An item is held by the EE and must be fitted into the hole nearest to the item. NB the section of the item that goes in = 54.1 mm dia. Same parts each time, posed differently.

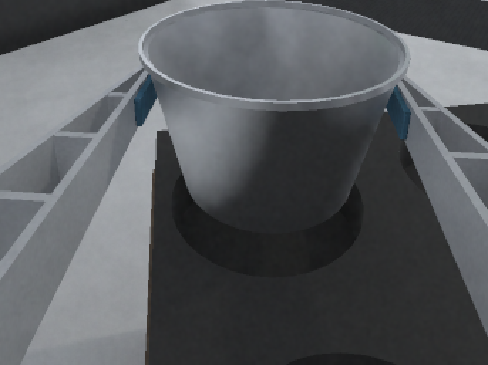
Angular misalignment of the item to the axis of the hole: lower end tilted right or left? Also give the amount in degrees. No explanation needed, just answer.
0 deg
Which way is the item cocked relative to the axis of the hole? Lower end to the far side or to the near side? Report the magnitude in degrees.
0 deg

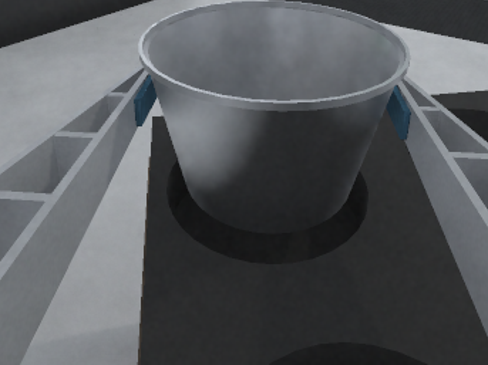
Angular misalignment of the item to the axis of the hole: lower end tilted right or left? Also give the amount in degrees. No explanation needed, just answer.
0 deg
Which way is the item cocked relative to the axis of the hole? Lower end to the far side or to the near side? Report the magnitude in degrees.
0 deg

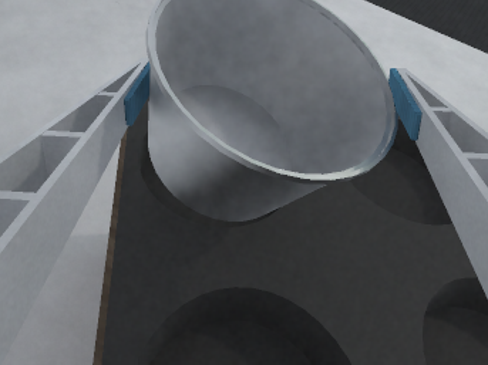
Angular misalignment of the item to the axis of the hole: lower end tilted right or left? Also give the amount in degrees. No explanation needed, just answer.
Left, 12 deg
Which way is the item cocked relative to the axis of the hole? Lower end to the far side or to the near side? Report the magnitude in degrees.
Far side, 9 deg

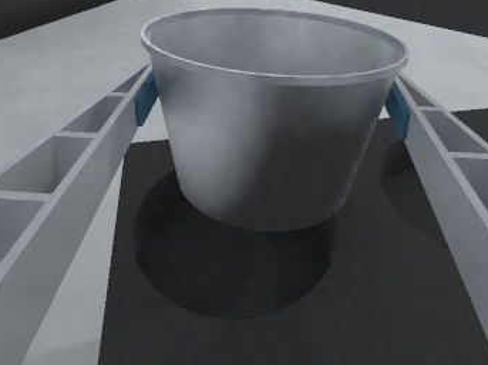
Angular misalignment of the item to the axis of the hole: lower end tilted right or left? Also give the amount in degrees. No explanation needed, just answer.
Left, 3 deg
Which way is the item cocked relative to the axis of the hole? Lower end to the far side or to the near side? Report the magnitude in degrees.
Near side, 10 deg

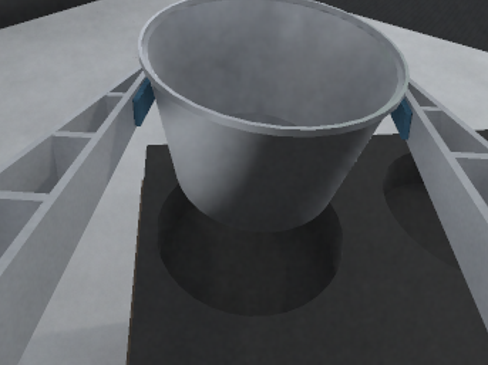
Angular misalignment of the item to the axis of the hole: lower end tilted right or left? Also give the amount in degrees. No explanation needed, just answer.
Left, 2 deg
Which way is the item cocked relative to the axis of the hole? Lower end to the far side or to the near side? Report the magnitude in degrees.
Far side, 3 deg

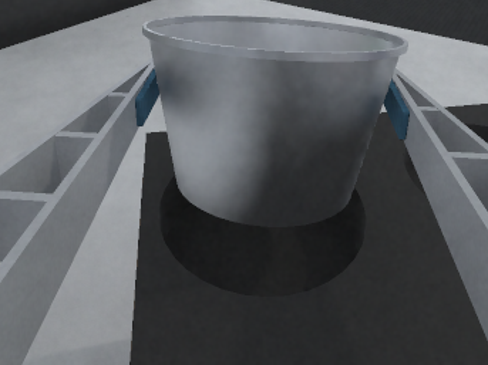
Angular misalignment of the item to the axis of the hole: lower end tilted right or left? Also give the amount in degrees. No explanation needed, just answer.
Left, 2 deg
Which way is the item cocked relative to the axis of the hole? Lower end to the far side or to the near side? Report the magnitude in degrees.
Near side, 14 deg

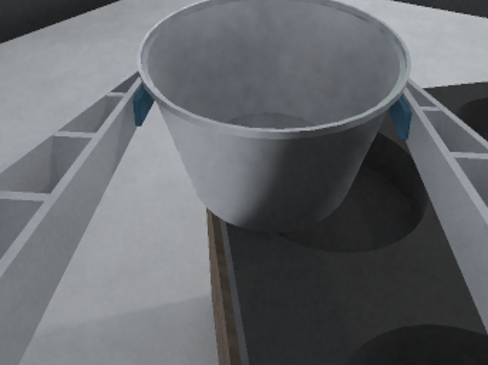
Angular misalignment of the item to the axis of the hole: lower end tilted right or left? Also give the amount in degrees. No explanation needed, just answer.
0 deg
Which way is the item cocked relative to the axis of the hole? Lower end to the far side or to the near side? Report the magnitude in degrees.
Far side, 4 deg

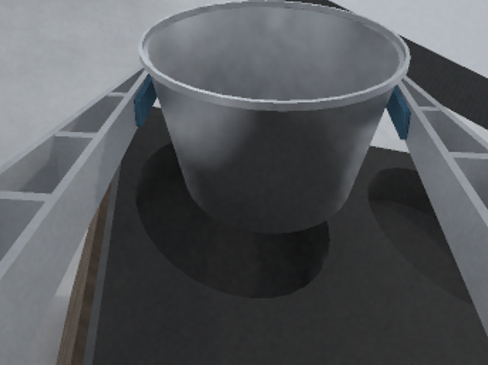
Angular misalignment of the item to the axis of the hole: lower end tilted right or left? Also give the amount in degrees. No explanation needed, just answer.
Right, 17 deg
